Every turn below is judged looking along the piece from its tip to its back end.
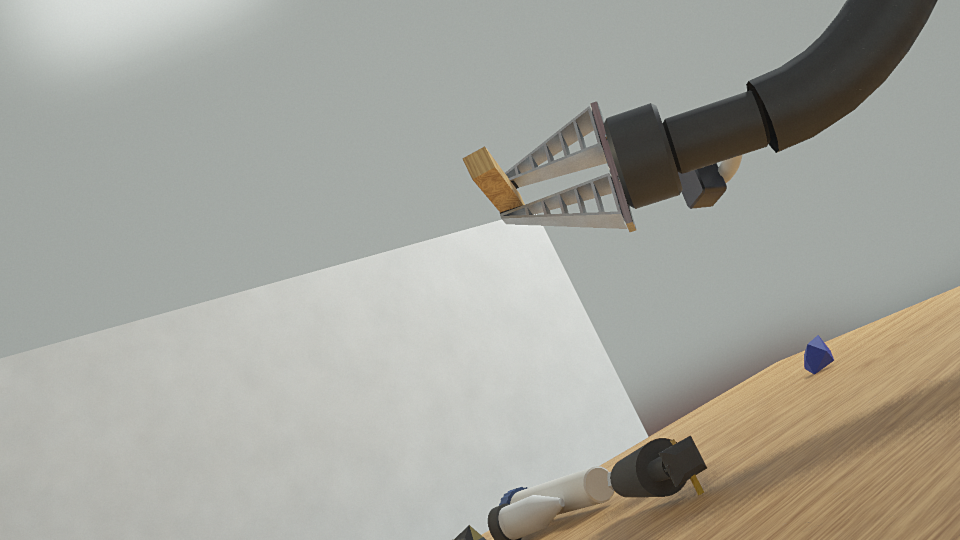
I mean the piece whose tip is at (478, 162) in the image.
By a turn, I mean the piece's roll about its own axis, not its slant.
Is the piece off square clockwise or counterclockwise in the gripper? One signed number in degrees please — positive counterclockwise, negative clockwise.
+11
